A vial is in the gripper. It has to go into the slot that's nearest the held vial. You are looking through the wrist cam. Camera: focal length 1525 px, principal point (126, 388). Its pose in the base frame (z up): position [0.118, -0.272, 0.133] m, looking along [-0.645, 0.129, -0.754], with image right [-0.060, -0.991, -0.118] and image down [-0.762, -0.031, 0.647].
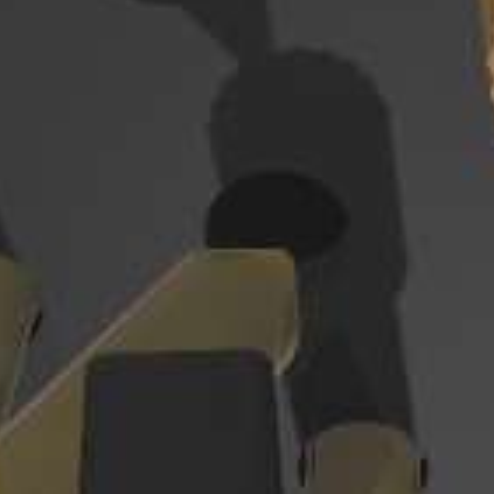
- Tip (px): (278, 264)
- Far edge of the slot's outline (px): (272, 292)
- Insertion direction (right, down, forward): [0.12, -0.65, 0.75]
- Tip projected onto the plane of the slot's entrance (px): (283, 185)
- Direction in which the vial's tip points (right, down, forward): [0.44, -0.46, 0.77]
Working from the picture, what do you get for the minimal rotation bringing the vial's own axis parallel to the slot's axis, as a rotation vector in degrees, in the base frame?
[19, -10, 0]
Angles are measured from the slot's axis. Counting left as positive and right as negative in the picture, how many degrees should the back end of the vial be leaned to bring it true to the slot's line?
-19°
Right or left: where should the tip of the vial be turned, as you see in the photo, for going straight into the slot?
left
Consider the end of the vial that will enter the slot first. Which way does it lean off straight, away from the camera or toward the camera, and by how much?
Away from the camera, 10°
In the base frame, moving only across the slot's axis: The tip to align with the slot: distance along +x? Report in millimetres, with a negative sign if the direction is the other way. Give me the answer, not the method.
-5
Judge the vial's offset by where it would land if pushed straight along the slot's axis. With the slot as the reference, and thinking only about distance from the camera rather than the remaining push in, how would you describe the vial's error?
Closer to the camera than the target
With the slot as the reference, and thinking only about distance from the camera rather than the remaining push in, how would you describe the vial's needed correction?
Further from the camera
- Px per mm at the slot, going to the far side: 9.9
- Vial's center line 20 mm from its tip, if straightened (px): (265, 441)
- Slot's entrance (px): (277, 233)
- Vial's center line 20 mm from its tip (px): (167, 383)
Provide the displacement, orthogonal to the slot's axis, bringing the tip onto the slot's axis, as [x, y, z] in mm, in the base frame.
[-4.8, 0.5, 0.0]
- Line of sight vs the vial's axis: 32°
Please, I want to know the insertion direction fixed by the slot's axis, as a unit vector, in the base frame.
[0.00, 0.00, -1.00]
